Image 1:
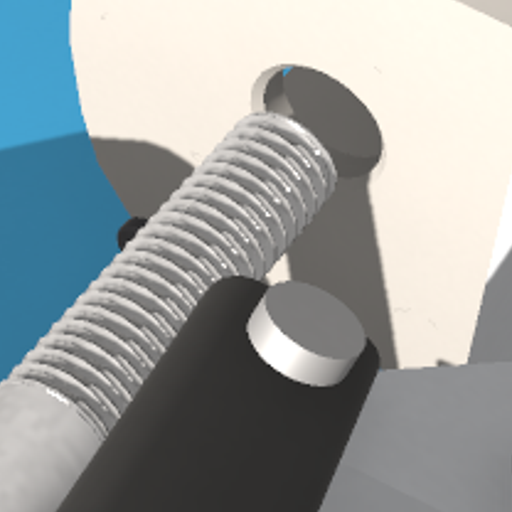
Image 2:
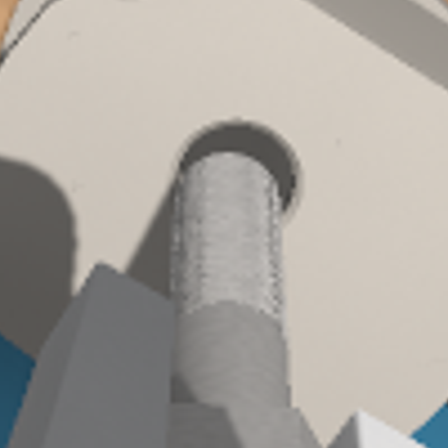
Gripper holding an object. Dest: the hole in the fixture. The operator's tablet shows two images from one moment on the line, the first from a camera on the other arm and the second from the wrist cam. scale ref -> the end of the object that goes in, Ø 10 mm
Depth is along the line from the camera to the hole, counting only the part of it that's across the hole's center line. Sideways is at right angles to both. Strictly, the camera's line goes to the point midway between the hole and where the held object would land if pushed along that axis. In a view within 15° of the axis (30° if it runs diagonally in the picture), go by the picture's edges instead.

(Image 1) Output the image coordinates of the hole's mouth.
(317, 128)
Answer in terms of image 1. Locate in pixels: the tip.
(287, 156)
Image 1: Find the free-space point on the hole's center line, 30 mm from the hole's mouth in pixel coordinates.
(106, 363)
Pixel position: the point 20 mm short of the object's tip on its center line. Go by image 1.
(152, 312)
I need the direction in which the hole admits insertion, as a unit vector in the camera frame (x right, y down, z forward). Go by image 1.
[0.40, -0.60, 0.69]
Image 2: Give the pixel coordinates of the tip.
(227, 199)
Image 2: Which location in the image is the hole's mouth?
(235, 184)
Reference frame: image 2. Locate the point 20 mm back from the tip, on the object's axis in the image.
(227, 287)
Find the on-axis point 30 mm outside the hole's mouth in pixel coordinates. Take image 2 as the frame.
(231, 315)
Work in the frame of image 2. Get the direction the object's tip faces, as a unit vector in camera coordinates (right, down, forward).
[-0.01, -0.50, 0.86]
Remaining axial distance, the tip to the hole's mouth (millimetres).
3.8 mm
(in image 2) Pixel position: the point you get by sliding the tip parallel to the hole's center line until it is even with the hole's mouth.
(227, 184)
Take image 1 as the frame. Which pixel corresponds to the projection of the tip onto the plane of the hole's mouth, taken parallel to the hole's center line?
(311, 130)
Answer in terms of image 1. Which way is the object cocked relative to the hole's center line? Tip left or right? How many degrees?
1° left
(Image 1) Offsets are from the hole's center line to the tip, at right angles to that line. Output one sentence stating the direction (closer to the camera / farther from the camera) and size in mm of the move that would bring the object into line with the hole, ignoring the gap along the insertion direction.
Move it 0.7 mm closer to the camera.
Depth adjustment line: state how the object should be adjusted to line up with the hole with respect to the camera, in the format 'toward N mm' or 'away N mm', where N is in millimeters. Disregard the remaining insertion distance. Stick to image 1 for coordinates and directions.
toward 0.7 mm
